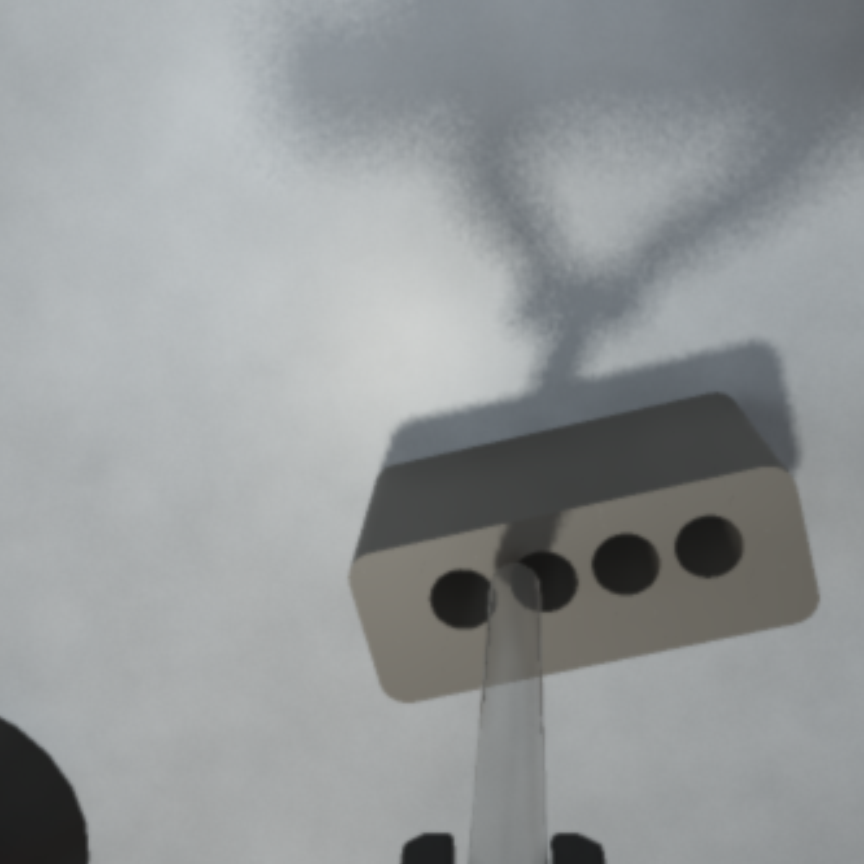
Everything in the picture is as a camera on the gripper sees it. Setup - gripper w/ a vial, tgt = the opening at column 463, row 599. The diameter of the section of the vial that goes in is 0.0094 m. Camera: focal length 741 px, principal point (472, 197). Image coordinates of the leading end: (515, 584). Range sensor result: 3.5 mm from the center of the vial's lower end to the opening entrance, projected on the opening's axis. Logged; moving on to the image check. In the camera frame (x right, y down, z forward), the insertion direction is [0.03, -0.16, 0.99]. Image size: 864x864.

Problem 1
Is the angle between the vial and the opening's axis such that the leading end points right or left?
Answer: Right

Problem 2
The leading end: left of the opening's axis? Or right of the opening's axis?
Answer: Right

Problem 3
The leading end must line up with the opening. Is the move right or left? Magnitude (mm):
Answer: 9.9 mm left

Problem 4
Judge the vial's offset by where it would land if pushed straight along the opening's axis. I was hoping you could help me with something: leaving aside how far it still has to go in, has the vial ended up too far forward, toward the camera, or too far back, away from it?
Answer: forward

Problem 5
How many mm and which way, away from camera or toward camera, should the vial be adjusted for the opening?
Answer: 6.1 mm away from the camera.

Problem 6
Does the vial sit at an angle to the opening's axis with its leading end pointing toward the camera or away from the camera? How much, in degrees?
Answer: 4 deg away

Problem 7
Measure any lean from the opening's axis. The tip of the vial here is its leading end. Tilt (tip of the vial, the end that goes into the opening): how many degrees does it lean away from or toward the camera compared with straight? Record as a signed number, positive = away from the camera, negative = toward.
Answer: 4°

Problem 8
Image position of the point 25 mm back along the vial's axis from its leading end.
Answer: (512, 681)

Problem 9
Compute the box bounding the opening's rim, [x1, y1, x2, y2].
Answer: [430, 569, 496, 629]

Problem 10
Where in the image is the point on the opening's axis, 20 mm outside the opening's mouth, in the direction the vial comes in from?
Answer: (458, 681)

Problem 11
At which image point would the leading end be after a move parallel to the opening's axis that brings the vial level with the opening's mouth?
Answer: (514, 572)

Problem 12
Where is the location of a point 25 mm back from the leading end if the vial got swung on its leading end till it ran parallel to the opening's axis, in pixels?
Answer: (520, 691)
